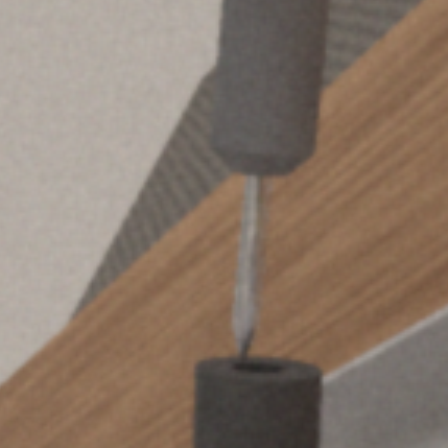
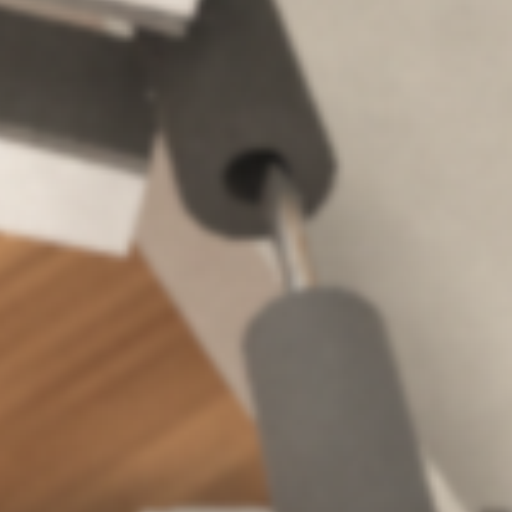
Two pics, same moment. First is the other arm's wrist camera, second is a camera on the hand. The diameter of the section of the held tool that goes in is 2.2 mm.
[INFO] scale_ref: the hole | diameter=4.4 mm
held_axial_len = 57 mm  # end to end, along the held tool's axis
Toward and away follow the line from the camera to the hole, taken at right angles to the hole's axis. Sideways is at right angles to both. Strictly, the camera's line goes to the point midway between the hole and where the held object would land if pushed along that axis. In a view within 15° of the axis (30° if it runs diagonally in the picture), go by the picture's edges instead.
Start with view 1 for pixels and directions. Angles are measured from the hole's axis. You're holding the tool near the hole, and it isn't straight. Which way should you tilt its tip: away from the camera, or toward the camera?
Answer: toward
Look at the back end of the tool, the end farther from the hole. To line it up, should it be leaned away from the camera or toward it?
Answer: Away
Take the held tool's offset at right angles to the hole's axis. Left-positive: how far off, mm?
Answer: 1.3 mm
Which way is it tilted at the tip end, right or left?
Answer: left
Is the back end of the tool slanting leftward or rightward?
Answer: It slants rightward.
